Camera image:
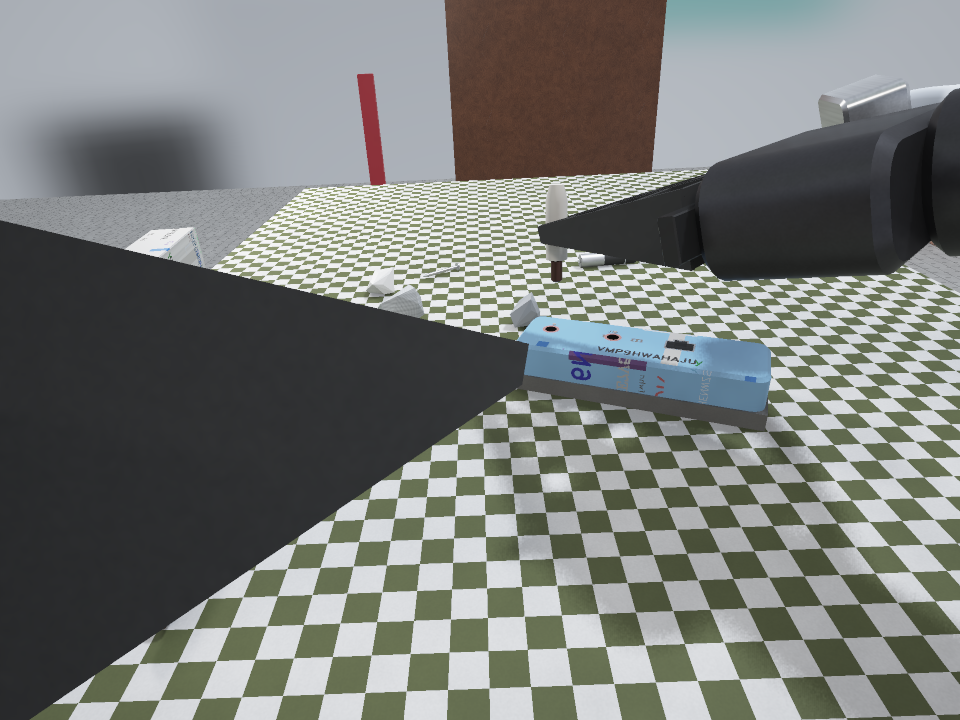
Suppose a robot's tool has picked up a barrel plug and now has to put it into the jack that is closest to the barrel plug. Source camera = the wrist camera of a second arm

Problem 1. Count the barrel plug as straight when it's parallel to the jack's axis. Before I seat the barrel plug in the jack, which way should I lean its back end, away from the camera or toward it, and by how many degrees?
Toward the camera, by 7.1 degrees.
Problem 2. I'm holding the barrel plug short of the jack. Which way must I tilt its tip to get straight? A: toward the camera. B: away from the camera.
B
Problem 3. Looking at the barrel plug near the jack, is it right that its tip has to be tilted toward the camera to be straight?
No
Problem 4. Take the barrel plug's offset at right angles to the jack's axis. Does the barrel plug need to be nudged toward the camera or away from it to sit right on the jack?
Away from it
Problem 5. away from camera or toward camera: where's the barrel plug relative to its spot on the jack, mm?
toward camera, 3.2 mm
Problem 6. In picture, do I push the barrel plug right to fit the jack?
No
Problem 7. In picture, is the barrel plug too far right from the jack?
Yes
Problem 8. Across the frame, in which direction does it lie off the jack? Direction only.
right
